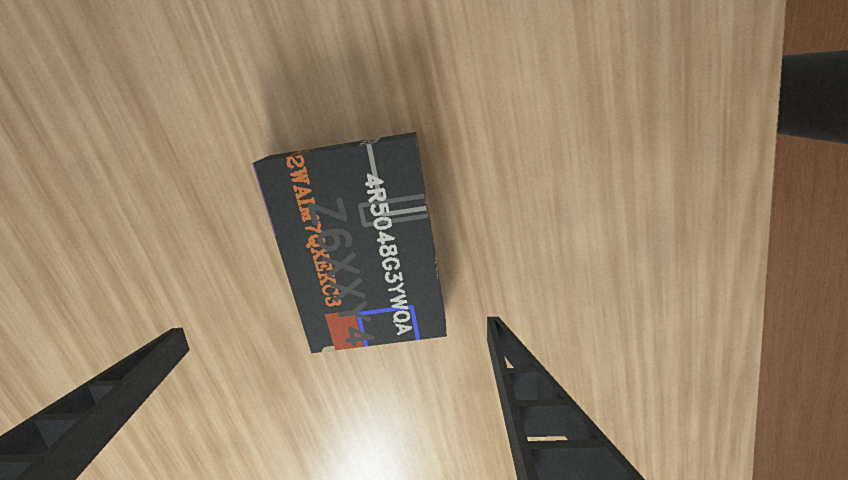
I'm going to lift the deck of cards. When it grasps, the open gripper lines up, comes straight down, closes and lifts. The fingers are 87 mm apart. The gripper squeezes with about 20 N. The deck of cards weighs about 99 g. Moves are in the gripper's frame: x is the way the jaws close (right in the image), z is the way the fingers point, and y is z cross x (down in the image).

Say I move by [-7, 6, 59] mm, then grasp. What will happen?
The fingers miss it, and close on air.

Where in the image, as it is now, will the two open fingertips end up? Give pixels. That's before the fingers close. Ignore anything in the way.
[251, 270] and [452, 262]

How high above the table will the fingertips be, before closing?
28 mm

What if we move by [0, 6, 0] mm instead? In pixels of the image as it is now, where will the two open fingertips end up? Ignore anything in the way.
[191, 354] and [486, 344]

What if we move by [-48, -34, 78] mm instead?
[159, 173] and [353, 164]
